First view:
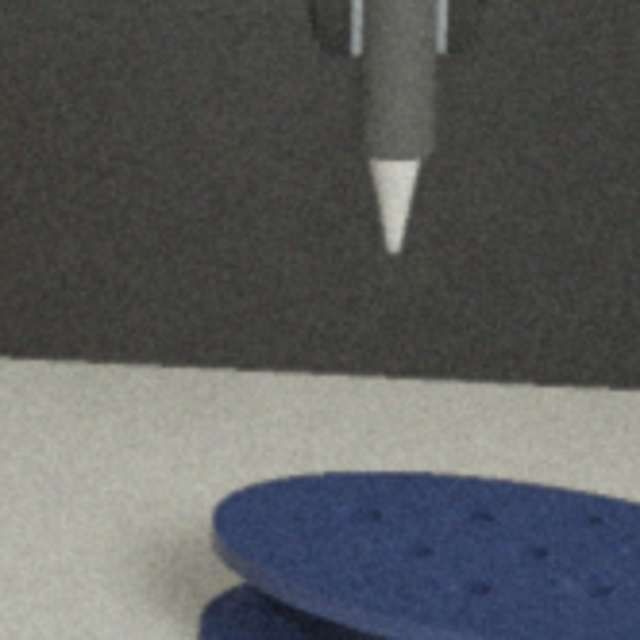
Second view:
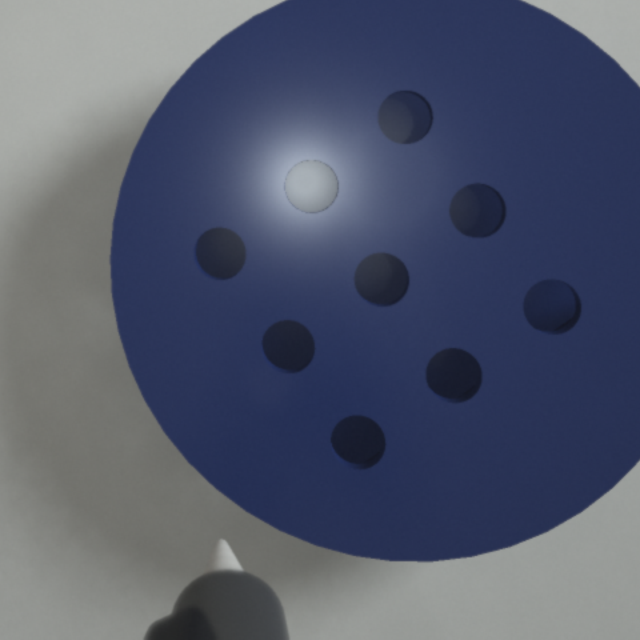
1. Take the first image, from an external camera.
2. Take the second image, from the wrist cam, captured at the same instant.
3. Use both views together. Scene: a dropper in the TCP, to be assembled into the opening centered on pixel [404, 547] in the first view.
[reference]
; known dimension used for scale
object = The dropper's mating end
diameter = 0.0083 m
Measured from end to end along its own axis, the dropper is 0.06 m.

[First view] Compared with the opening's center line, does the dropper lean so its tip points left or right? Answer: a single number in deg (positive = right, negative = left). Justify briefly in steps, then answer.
Tip at [393, 250]
30 mm back along its center line: [395, 67]
If it were straight, that would be at [414, 65]
The difference has a component of 18.3 px left
At about 6.29 px/mm, that's 18.3 / 6.29 = 2.9 mm
Its rear end leans asin(2.9 / 30) = 6° that way, so its tip points right
Final answer: 6
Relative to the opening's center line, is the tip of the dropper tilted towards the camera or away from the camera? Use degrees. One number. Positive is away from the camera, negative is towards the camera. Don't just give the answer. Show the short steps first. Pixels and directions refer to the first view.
If it were straight, the dropper would be seen about 81° from end-on
It's seen about 74° from end-on
Its rear end leans 81 - 74 = 7° towards the camera, so its tip points away from the camera
Final answer: 7
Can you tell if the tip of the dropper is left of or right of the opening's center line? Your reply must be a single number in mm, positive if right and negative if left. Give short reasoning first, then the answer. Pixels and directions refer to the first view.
Tip at [393, 250], opening at [404, 547]
Gap along the axis ≈ 38.1 mm
Pushed straight in, it lands at [365, 484]
Its miss has a component of 45.7 px left
Scale that way ≈ 6.51 px/mm
Offset = 45.7 / 6.51 = 7.0 mm
Final answer: -7.0
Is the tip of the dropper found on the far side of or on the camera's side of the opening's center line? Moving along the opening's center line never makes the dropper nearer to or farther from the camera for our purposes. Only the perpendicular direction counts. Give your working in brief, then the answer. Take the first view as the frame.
The first view: tip at [393, 250], opening at [404, 547]
The second view: tip at [221, 546], opening at [453, 375]
Let g be the gap along the axis, d the offset away from the first view's camera, and s the offset to the right in the first view
s ≈ -7.0 mm
In the first view it looks 45.8 mm out along the axis: 0.97 g + 0.24 d = 45.8
In the second view it looks -35.9 mm across the axis (right is positive): -0.9 d + 0.44 s = -35.9
Solving: g = 38.2 mm, d = 36.5 mm
Final answer: far side
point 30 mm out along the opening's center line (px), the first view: [427, 348]
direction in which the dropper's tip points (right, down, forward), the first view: [-0.01, 0.99, 0.12]
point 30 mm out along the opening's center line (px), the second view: [493, 427]
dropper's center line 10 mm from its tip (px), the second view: [224, 589]
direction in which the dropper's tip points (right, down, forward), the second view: [0.00, -0.05, 1.00]
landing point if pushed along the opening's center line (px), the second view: [242, 451]
